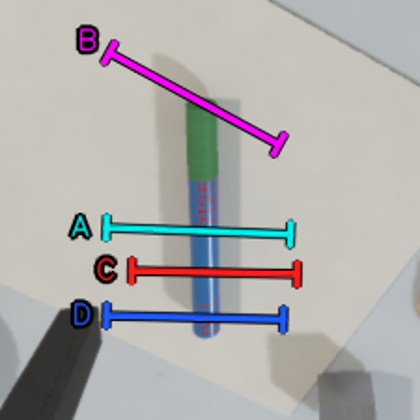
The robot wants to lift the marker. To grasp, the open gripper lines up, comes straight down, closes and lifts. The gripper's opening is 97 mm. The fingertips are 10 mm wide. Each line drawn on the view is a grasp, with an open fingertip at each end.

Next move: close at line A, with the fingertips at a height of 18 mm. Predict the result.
The fingers miss it, and close on air.
